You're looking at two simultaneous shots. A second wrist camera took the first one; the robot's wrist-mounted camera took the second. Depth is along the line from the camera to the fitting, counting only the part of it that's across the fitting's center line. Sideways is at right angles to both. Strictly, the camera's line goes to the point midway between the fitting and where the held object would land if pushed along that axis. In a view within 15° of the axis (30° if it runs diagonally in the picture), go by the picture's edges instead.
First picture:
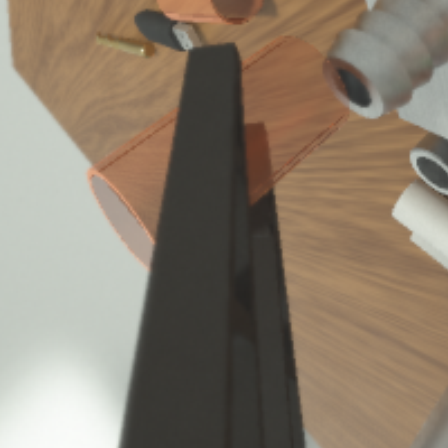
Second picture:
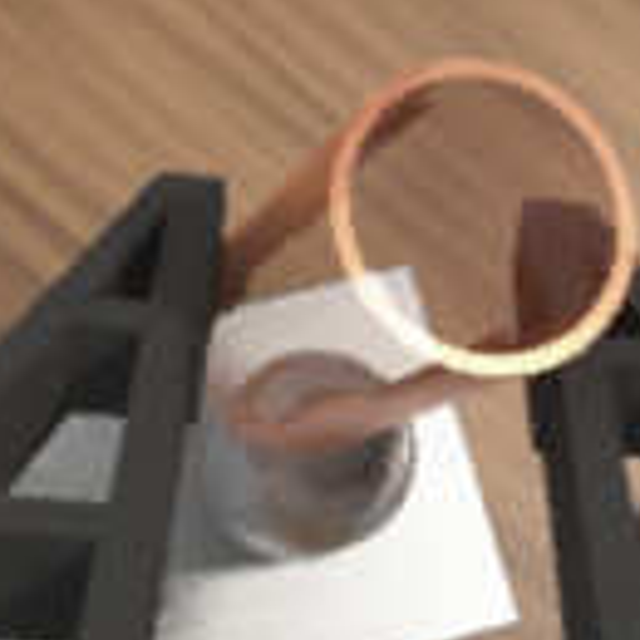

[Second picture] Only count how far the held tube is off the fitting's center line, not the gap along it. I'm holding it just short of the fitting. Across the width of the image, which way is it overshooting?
To the left.
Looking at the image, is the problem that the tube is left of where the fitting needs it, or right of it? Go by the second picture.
It's left of it.
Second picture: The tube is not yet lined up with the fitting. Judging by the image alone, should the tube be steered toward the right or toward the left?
Toward the right
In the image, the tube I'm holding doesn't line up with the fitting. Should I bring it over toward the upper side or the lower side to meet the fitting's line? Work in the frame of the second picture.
lower
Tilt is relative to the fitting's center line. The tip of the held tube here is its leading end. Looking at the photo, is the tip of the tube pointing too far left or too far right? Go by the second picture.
It's pointing too far left.
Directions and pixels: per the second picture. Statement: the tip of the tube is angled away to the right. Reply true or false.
false
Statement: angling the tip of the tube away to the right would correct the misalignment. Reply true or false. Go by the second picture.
true
